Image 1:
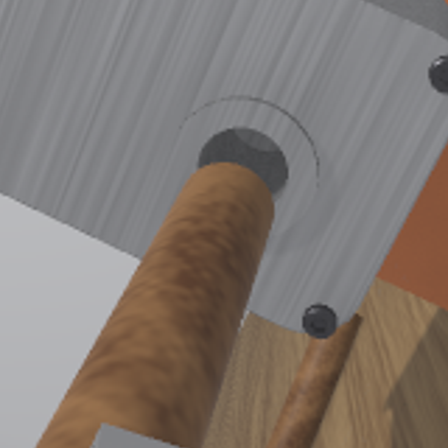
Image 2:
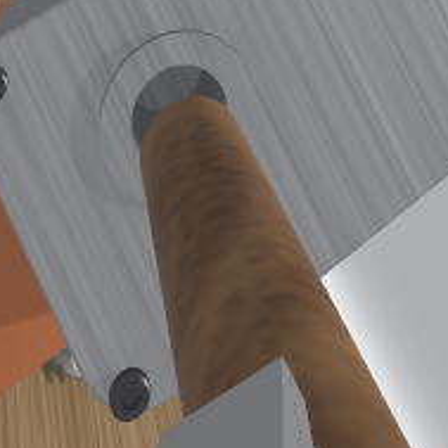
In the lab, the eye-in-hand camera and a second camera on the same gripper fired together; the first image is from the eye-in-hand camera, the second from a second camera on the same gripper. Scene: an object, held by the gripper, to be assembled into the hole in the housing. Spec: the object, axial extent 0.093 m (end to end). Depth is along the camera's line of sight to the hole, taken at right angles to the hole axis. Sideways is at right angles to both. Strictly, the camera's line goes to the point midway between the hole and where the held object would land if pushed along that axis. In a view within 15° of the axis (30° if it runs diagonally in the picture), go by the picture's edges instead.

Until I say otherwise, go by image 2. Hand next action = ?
It's lined up and straight, so guide it straight in.
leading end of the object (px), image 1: [226, 207]
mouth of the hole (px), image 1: [242, 170]
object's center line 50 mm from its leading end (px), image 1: [146, 391]
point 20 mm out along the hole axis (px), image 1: [221, 218]
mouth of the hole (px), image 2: [180, 117]
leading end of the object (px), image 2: [192, 152]
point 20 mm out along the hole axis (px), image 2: [195, 162]
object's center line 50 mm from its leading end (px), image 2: [260, 354]
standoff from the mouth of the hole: 15.9 mm
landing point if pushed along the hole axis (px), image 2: [180, 117]
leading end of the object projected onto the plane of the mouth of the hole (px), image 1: [242, 170]

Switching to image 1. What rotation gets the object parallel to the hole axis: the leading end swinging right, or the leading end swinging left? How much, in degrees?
0°
